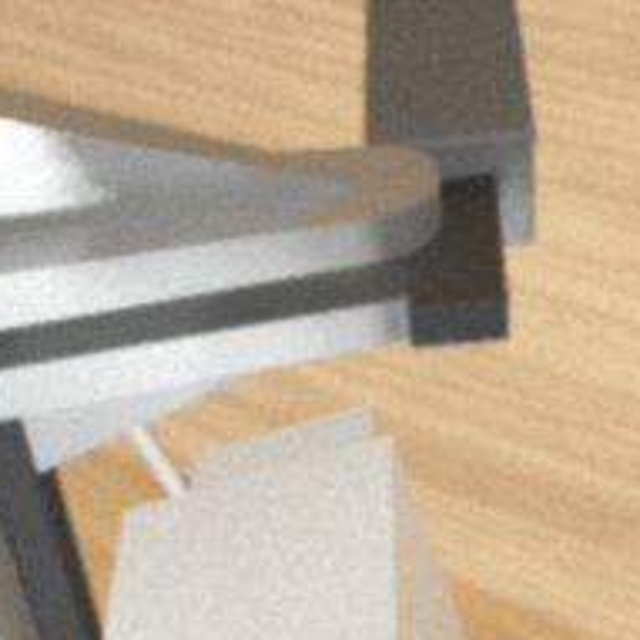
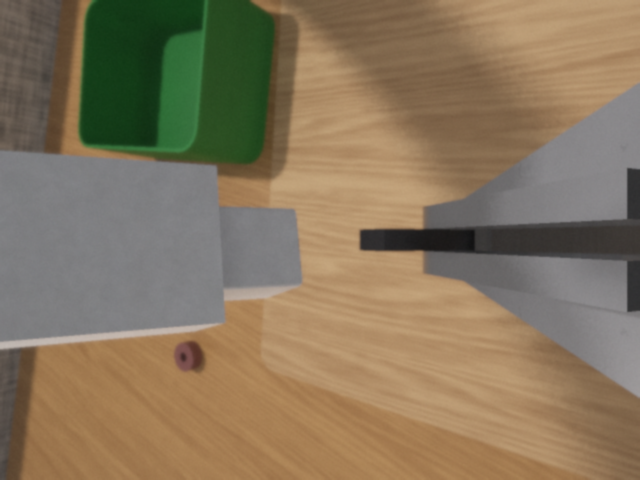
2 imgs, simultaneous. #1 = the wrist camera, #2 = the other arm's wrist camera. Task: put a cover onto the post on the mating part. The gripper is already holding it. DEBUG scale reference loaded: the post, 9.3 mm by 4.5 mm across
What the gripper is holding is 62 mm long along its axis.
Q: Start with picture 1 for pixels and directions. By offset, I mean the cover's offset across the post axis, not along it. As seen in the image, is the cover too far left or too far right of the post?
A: Too far left
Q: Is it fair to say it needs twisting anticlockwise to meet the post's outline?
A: No
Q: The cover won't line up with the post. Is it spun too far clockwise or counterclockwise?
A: It's spun 13° too far counterclockwise.
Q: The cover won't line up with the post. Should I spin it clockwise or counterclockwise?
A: Spin it 13° clockwise.
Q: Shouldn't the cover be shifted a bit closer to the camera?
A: No
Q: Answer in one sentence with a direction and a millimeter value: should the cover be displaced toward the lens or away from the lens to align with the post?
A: It should be displaced 1.6 mm away from the lens.
